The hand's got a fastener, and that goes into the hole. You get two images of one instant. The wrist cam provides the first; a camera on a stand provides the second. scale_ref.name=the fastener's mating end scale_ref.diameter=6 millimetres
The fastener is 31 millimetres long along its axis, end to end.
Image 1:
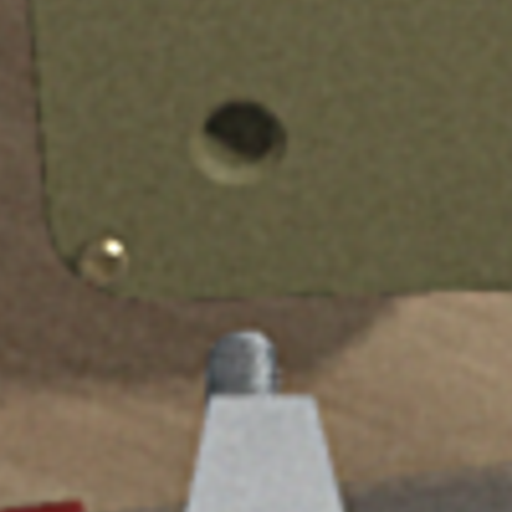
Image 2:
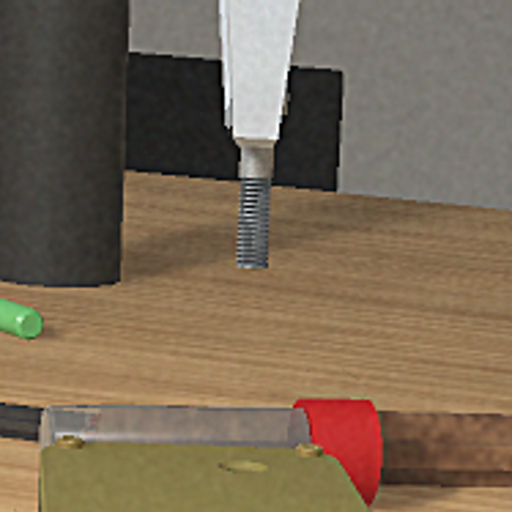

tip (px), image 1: (241,359)
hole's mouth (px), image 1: (238,142)
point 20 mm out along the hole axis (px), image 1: (238,254)
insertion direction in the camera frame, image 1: [0.00, -0.47, 0.88]
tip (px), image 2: (252,267)
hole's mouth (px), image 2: (243,466)
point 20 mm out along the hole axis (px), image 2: (248,358)
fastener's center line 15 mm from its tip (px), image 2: (255,181)
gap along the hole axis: 36 mm
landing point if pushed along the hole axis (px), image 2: (242,467)
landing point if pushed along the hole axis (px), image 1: (239,141)
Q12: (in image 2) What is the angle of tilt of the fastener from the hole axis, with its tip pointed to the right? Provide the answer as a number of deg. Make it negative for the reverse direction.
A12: 0
